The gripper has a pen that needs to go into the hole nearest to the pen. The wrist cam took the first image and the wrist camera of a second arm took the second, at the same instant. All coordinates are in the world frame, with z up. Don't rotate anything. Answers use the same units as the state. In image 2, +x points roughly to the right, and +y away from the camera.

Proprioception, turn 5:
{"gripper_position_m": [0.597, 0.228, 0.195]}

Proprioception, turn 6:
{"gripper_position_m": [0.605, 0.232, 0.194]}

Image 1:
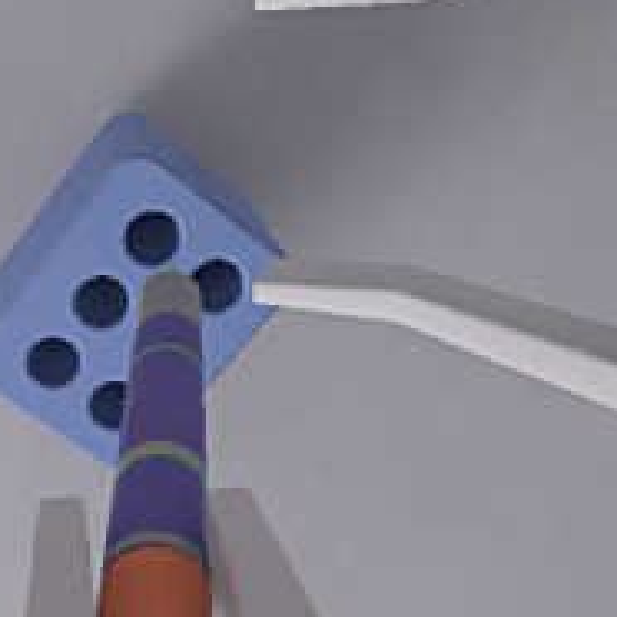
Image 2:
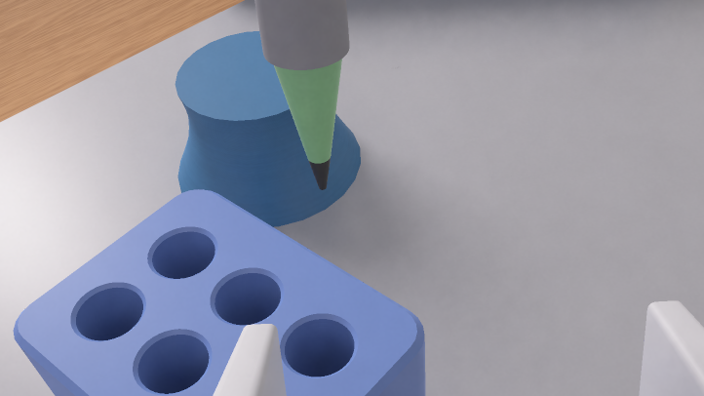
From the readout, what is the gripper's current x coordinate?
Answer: 0.605
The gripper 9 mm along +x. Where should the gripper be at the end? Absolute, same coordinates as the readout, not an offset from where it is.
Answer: [0.614, 0.232, 0.194]
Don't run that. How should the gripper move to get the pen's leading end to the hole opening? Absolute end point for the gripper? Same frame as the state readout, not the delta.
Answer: [0.600, 0.233, 0.157]
